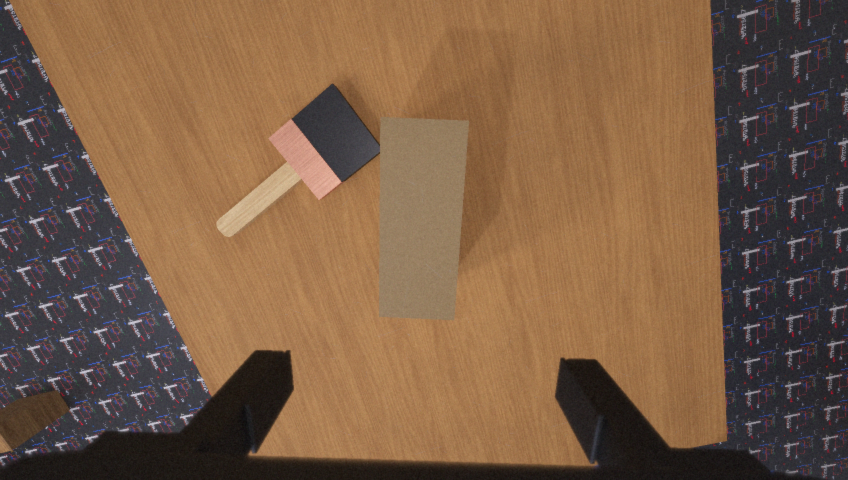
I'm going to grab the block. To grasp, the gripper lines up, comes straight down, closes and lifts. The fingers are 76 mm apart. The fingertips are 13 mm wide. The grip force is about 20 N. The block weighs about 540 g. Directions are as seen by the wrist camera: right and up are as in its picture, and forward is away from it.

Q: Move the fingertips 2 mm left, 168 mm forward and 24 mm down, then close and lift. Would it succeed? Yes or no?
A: No

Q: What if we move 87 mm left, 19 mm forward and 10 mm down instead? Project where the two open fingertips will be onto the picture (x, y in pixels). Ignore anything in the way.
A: [67, 376] and [284, 383]

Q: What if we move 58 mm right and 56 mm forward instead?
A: [467, 320] and [631, 324]

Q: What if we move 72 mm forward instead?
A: [350, 312] and [497, 315]

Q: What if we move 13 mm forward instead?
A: [308, 353] and [540, 359]

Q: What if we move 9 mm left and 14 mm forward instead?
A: [281, 352] and [510, 358]

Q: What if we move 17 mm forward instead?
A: [313, 349] and [536, 355]

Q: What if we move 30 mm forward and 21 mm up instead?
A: [326, 283] and [524, 288]

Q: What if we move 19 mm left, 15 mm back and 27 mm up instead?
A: [188, 283] and [503, 291]
